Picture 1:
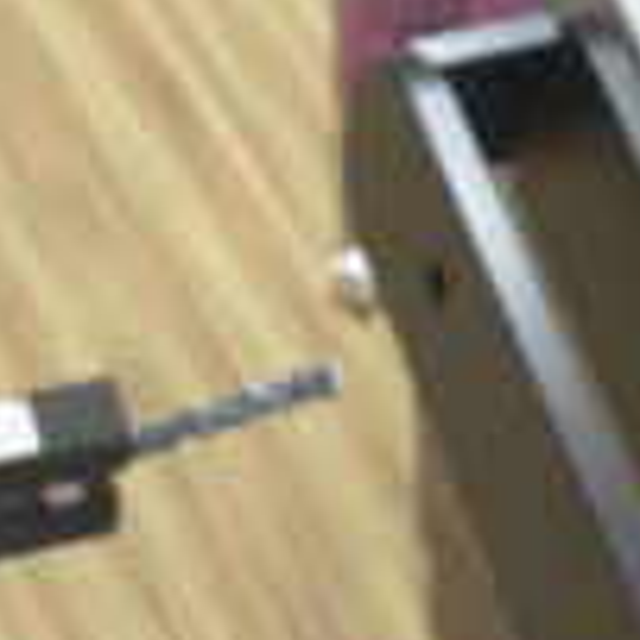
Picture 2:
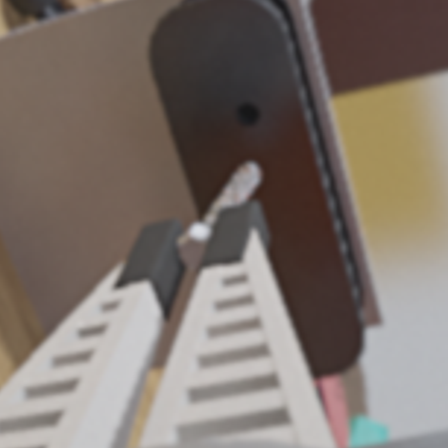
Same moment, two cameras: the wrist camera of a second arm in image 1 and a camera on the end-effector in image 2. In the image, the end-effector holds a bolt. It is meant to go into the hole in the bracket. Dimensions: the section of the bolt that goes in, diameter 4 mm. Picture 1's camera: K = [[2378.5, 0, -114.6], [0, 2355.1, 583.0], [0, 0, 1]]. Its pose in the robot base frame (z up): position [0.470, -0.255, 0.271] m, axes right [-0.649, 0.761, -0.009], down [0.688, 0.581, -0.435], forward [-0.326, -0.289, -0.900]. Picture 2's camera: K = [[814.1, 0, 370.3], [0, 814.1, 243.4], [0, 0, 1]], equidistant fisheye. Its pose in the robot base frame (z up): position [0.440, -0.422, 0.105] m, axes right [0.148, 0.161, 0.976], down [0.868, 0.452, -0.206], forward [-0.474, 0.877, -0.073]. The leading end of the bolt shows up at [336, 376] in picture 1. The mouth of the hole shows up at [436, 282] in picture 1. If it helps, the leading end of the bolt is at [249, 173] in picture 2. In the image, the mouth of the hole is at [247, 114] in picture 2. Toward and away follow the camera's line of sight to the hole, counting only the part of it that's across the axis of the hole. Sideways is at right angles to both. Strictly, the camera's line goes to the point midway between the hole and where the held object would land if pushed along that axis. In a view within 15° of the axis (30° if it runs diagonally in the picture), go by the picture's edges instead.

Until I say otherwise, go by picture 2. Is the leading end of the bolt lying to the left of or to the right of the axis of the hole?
Right
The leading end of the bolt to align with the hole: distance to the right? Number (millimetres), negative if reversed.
-4.0
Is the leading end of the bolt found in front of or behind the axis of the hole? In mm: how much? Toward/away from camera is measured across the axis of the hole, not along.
Behind, 6.5 mm
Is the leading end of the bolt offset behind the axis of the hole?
Yes
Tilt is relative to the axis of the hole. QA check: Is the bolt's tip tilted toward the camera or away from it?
The tip is tilted 7° toward the camera.
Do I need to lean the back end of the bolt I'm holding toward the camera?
Yes.
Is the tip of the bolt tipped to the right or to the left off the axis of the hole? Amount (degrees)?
Right, 9°
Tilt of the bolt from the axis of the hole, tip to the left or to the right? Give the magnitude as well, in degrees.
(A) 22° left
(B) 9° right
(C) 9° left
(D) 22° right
B
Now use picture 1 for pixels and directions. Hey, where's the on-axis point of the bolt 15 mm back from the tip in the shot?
[186, 426]
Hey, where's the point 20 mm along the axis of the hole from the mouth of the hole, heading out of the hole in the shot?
[240, 325]
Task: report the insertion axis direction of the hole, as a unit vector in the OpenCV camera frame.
[0.97, -0.22, 0.10]
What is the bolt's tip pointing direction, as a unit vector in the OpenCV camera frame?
[0.94, -0.32, -0.07]
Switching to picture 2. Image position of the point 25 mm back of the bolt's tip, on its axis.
[205, 239]
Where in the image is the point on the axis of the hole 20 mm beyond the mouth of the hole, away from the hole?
[234, 149]
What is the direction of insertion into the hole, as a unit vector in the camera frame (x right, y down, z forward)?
[-0.03, -0.45, 0.89]
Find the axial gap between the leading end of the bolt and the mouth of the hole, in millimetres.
12.8 mm
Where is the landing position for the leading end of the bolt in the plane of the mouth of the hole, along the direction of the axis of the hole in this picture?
[256, 150]
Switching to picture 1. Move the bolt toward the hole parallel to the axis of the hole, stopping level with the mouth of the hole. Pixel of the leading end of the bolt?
[463, 347]
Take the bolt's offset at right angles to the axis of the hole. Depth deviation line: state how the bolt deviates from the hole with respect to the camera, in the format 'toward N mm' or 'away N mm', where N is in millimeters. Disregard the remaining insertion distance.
toward 3.5 mm
